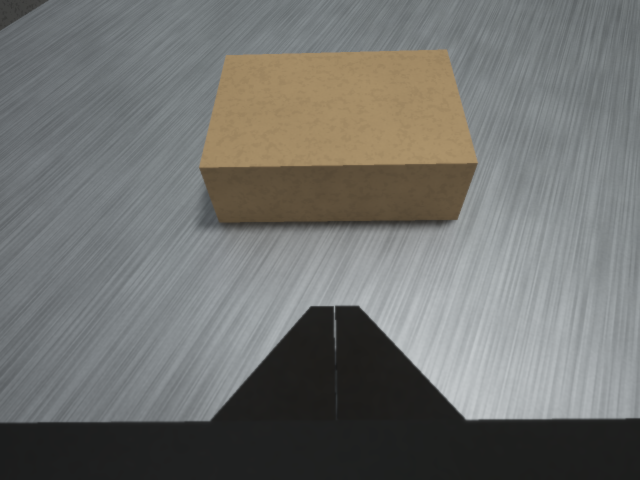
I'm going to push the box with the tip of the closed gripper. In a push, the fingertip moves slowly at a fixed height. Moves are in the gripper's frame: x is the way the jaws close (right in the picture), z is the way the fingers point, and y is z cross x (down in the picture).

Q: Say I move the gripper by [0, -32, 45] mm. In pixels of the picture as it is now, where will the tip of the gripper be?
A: [333, 158]

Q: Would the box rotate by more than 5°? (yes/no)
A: no
